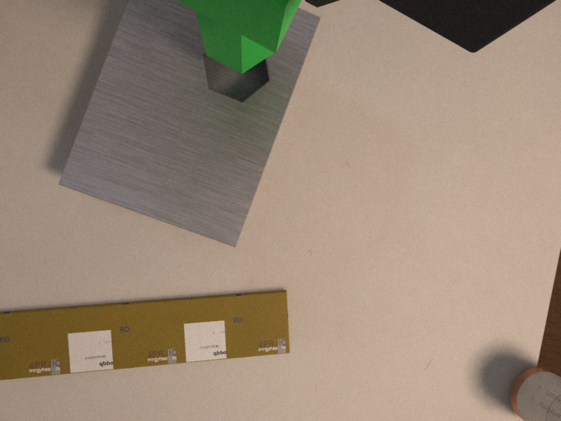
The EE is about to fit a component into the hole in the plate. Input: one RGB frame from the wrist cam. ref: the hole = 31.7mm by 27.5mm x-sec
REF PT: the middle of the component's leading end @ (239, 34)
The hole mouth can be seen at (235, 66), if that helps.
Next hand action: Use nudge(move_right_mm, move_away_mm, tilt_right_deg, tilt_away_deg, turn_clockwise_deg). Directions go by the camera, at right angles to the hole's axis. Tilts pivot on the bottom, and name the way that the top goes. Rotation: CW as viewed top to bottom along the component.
nudge(-1.9, -5.0, 0, 0, -5)

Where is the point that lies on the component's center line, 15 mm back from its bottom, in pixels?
(238, 14)

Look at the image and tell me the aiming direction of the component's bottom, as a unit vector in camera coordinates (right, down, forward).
[-0.10, -0.02, 0.99]

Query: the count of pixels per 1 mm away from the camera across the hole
2.3

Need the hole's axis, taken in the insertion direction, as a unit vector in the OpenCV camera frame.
[-0.10, -0.03, 0.99]

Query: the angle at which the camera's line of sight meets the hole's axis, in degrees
20

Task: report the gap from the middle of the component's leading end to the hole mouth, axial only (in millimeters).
19.2

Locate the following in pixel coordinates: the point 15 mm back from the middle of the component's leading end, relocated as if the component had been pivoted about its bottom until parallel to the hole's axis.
(238, 14)

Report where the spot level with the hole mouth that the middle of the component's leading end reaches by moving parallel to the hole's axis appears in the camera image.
(239, 54)

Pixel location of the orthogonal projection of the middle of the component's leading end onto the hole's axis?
(234, 47)
